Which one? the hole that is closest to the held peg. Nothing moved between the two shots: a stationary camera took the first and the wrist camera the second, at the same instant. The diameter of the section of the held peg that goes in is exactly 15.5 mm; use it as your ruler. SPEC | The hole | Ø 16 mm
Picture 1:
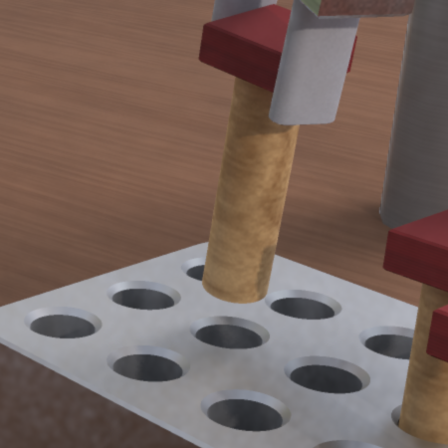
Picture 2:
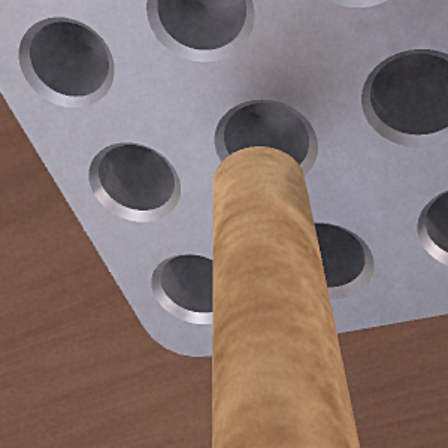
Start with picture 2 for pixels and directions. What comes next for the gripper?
Tilt the held peg's back end 9° left, pivoting on its tip. Then guide it straight in.
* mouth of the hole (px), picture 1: [229, 332]
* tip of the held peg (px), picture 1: [234, 286]
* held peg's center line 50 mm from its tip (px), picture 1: [269, 92]
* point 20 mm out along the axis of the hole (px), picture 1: [237, 255]
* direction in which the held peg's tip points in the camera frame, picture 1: [-0.04, 0.85, 0.52]
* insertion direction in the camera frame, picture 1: [-0.02, 0.92, 0.39]
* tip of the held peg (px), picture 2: [258, 184]
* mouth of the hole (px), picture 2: [265, 144]
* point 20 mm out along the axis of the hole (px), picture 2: [255, 217]
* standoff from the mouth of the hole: 12.0 mm
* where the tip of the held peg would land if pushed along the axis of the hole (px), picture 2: [264, 144]
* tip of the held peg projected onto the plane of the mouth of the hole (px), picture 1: [229, 331]
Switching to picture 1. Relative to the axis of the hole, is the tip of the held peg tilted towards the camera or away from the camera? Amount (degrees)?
away, 8°
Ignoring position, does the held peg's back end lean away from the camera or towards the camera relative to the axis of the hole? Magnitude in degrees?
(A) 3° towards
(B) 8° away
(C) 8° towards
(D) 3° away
C
